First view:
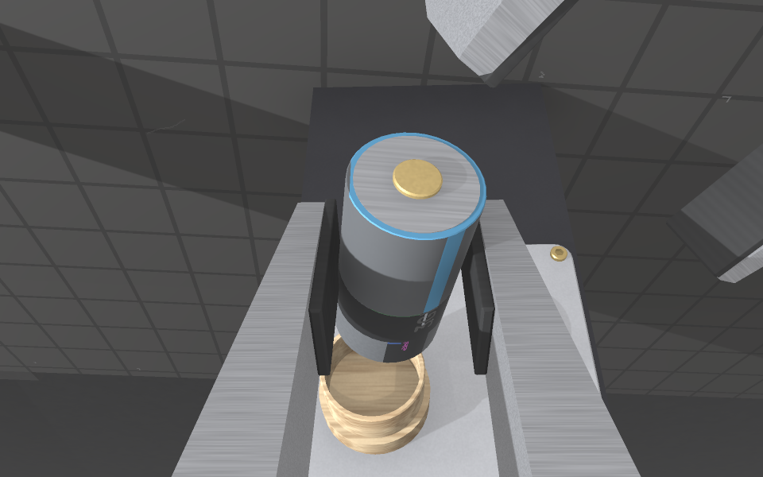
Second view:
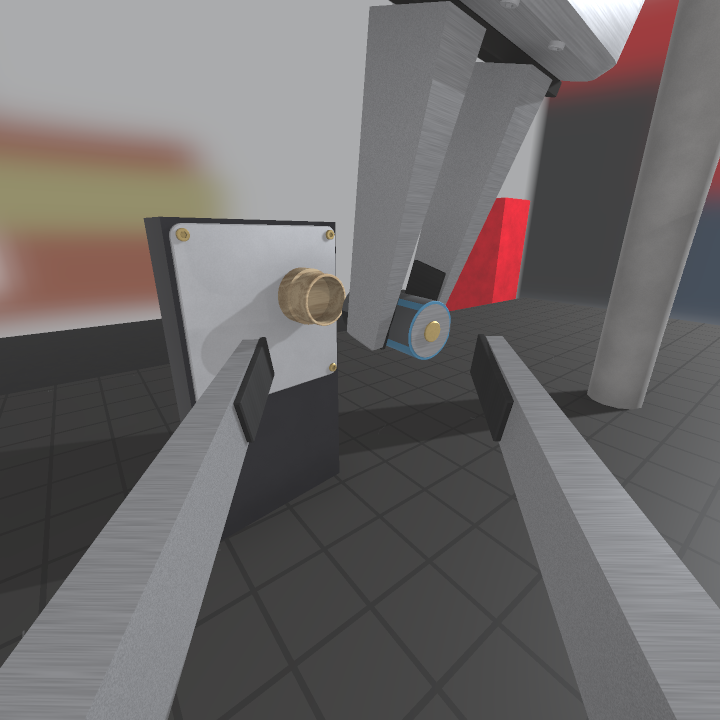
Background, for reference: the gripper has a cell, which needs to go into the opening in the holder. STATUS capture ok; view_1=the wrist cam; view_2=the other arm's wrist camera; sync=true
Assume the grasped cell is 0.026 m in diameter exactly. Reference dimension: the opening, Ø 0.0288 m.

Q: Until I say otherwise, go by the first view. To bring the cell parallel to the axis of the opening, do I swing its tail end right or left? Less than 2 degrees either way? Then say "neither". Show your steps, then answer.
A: Tip at (386, 315)
50 mm back along its center line: (417, 181)
If it were straight, that would be at (379, 185)
The difference has a component of 38.2 px right
At about 5.51 px/mm, that's 38.2 / 5.51 = 6.9 mm
Its tail end leans asin(6.9 / 50) = 8° that way, so its tip points left
Answer: left
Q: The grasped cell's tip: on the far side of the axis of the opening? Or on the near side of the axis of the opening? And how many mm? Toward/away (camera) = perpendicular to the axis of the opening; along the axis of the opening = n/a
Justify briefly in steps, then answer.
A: The first view: tip at (386, 315), opening at (372, 368)
The second view: tip at (361, 308), opening at (326, 300)
Let g be the gap along the axis, d the offset away from the first view's camera, and s the offset to the right in the first view
s ≈ 5.1 mm
In the first view it looks 12.5 mm out along the axis: 0.39 g + 0.92 d - 0.03 s = 12.5
In the second view it looks 19.0 mm out along the axis: 0.64 g + 0.27 d - 0.72 s = 19.0
Solving: g = 36.1 mm, d = -1.5 mm
Answer: near side, 1.5 mm
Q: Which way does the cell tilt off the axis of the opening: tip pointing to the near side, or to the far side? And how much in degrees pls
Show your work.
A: If it were straight, the cell would be seen about 28° from end-on
It's seen about 30° from end-on
Its tail end leans 30 - 28 = 2° to the far side, so its tip points to the near side
Answer: near side, 2 degrees
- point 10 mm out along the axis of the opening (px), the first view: (370, 354)
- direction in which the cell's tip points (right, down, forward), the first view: [-0.10, 0.59, 0.80]
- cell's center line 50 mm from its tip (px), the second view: (431, 331)
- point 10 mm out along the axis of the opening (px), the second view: (337, 302)
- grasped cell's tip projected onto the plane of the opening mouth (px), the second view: (320, 300)
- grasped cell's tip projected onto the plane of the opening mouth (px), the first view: (389, 371)
